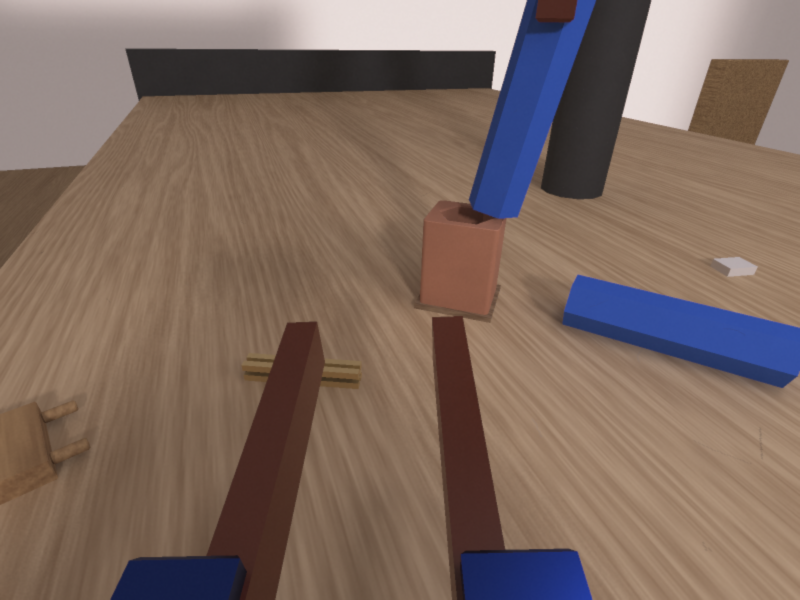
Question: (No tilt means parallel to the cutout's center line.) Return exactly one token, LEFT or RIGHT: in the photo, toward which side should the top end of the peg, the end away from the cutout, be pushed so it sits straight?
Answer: LEFT

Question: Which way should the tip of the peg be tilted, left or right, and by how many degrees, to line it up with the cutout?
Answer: Right, 10 degrees

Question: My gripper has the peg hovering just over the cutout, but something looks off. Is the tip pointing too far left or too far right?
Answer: Too far left.

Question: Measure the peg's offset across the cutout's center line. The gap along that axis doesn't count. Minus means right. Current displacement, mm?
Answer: -15.1 mm

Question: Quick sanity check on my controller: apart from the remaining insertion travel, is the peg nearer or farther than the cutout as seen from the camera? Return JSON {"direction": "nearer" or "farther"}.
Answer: {"direction": "farther"}

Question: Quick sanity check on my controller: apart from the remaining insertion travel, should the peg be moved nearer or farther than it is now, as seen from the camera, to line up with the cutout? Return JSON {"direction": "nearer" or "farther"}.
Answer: {"direction": "nearer"}
